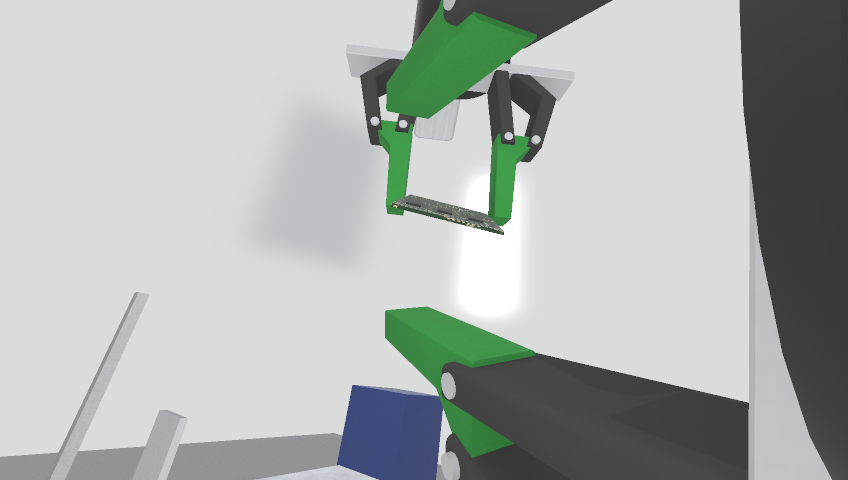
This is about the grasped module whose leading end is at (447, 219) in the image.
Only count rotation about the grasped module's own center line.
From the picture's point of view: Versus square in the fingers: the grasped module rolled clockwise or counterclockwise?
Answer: Clockwise
